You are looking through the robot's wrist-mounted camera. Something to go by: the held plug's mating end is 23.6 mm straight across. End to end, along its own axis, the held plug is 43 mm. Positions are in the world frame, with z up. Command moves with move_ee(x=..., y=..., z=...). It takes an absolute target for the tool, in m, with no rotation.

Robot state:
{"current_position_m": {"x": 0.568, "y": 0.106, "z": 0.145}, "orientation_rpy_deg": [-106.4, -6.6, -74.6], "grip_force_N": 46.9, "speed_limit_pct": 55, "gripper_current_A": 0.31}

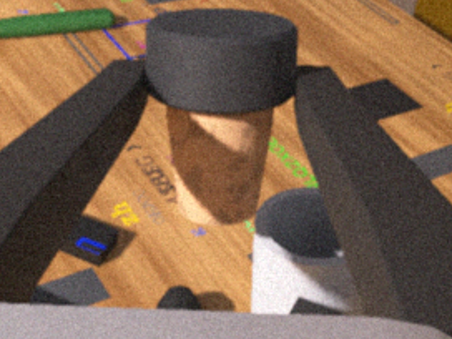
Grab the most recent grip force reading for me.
46.9 N
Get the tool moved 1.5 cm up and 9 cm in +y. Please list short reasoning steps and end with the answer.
Now at {"x": 0.568, "y": 0.106, "z": 0.145}
Move by {"x": 0.000, "y": 0.090, "z": 0.015}
x: 0.568 + 0.000 = 0.568
y: 0.106 + 0.090 = 0.196
z: 0.145 + 0.015 = 0.160
=> move_ee(x=0.568, y=0.196, z=0.160)
